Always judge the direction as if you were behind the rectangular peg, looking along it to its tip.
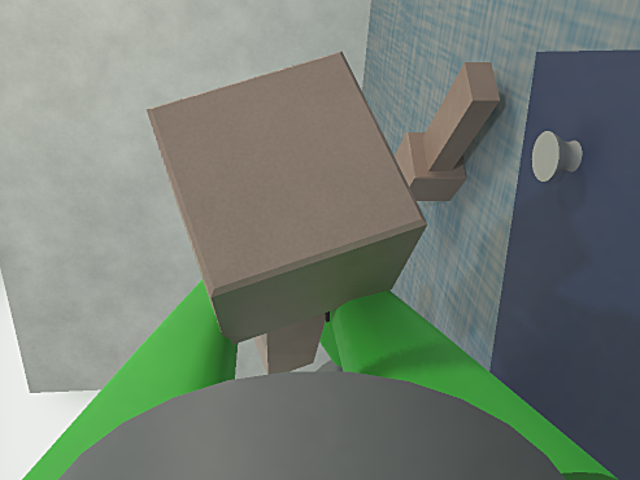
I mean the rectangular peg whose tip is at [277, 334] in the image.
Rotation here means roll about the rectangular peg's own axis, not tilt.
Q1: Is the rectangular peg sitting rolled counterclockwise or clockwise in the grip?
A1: counterclockwise
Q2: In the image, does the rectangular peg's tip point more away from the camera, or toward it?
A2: away
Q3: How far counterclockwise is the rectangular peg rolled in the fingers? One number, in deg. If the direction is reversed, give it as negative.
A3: 16.2
